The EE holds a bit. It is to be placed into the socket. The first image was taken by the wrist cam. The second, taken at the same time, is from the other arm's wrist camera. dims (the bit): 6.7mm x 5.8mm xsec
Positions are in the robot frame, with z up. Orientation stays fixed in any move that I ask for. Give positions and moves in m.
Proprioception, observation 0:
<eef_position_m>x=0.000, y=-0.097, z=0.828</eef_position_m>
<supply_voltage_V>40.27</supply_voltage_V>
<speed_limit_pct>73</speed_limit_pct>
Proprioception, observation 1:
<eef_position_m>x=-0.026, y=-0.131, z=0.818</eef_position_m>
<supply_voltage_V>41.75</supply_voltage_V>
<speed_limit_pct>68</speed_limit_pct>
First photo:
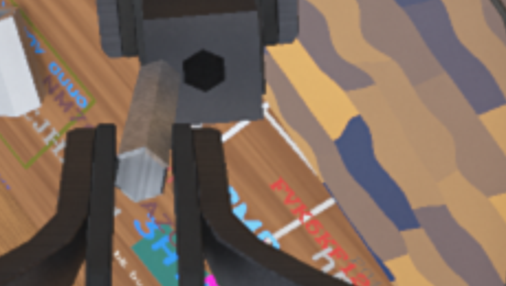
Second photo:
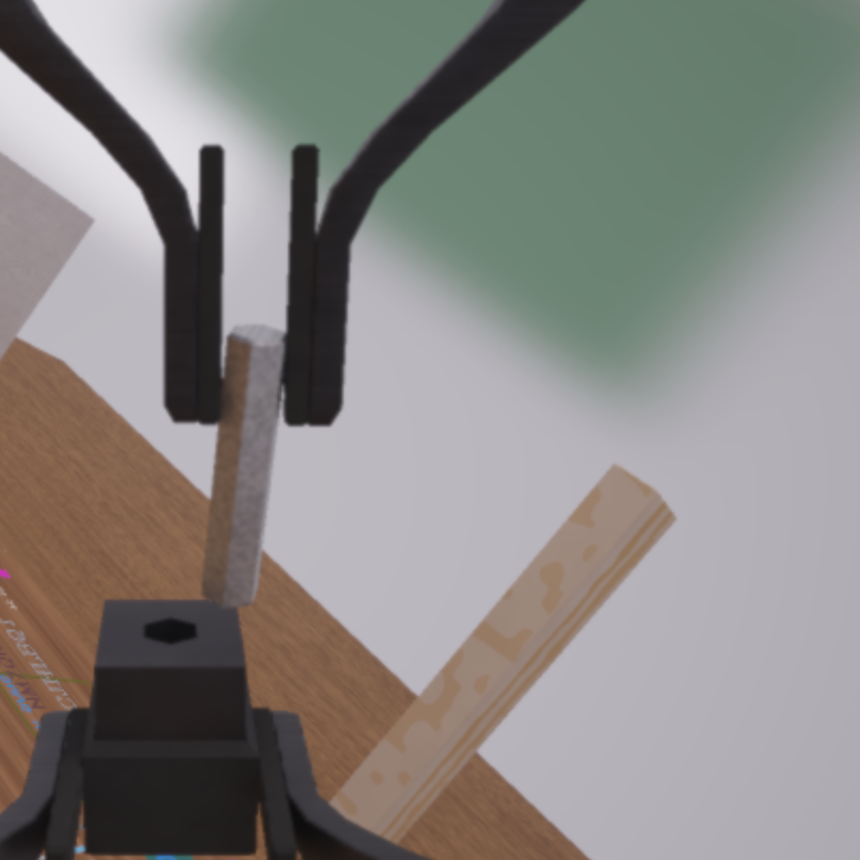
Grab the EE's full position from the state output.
x=-0.026, y=-0.131, z=0.818
